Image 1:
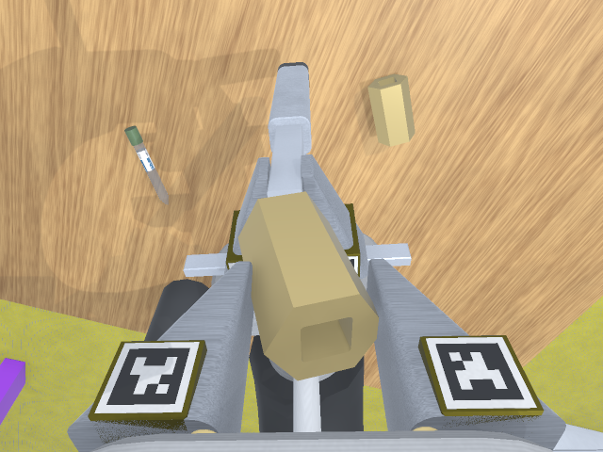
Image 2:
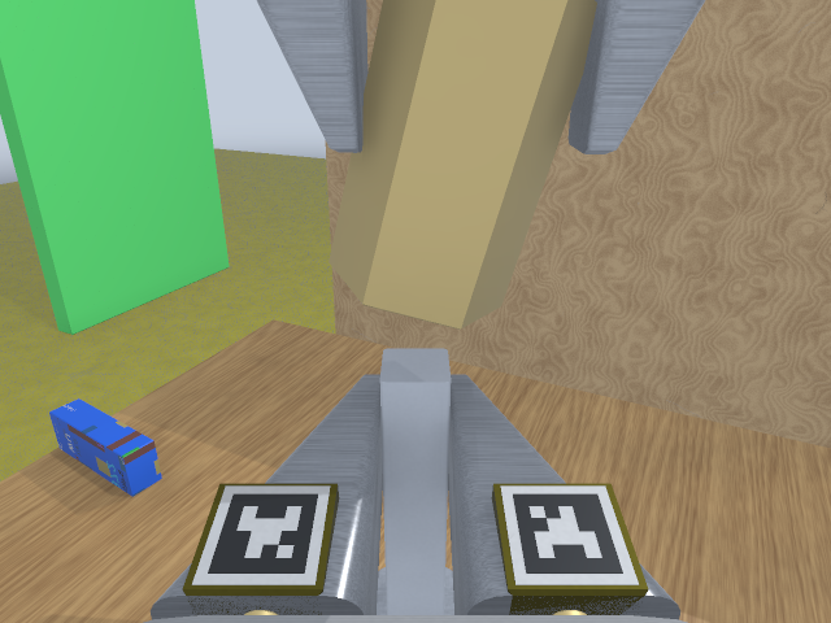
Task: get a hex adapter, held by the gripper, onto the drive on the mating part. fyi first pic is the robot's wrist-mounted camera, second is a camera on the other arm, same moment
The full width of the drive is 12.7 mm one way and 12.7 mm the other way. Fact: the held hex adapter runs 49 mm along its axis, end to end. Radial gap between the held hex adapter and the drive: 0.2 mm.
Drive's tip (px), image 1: (285, 204)
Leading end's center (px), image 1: (284, 229)
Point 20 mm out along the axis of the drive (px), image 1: (283, 237)
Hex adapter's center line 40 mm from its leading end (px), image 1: (316, 314)
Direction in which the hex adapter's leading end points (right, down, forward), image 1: [-0.25, -0.55, 0.80]
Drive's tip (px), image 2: (415, 364)
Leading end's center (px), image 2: (415, 286)
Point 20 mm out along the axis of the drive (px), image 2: (415, 263)
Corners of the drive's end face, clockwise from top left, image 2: (383, 348), (447, 348), (451, 381), (379, 381)
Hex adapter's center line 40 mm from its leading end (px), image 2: (482, 44)
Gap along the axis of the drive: 15.7 mm
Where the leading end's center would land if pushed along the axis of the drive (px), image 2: (415, 363)
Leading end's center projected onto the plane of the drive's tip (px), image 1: (285, 204)
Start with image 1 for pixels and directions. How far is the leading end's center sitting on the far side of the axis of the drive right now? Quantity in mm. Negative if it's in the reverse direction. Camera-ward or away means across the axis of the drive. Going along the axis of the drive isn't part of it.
-0.2
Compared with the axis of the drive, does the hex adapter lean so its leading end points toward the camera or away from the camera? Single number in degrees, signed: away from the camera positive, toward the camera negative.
+1.5
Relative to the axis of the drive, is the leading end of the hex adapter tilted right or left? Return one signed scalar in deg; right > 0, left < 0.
-14.4
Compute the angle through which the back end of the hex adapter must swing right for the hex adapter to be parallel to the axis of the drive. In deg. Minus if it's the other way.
-14.4
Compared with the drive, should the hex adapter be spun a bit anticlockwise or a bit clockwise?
anticlockwise
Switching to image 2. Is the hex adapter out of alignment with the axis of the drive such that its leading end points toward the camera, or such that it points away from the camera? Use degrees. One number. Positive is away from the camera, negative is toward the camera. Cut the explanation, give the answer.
+0.7
